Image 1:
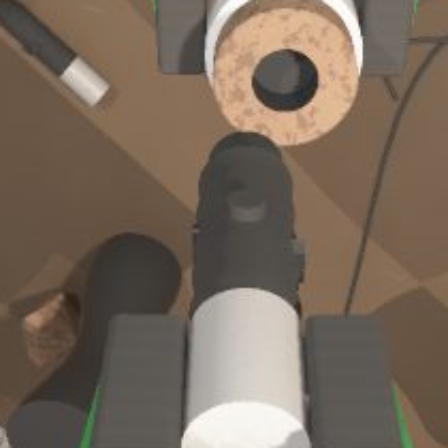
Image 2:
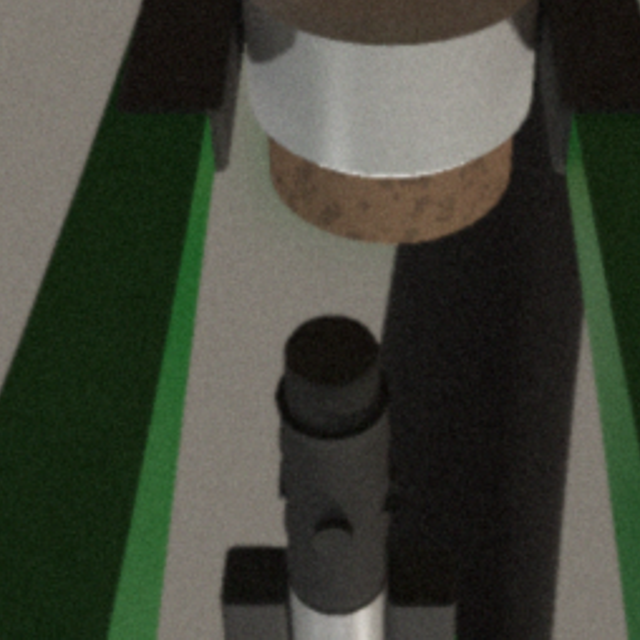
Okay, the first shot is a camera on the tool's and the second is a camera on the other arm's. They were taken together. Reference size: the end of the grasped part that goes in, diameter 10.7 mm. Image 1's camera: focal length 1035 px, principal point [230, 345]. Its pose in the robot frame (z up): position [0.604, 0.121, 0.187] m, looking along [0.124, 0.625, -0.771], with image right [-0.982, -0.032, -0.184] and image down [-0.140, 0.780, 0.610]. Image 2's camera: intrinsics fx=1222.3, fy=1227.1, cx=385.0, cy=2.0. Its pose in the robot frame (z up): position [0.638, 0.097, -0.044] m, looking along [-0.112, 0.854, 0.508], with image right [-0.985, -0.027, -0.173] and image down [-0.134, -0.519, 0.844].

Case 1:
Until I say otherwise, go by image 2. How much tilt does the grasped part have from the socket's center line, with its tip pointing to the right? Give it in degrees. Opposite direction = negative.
0.0
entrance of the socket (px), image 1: [285, 81]
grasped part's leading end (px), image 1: [245, 163]
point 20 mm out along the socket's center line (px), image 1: [289, 139]
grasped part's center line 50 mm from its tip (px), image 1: [245, 396]
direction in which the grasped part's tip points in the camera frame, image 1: [0.01, -0.62, 0.78]
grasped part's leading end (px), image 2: [331, 348]
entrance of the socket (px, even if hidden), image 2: [389, 164]
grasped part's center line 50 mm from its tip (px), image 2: [339, 618]
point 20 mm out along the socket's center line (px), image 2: [389, 311]
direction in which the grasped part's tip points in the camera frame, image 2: [0.00, -0.85, -0.52]
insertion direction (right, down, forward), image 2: [0.00, -0.85, -0.52]
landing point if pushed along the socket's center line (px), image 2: [325, 160]
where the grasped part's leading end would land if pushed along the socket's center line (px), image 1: [245, 84]
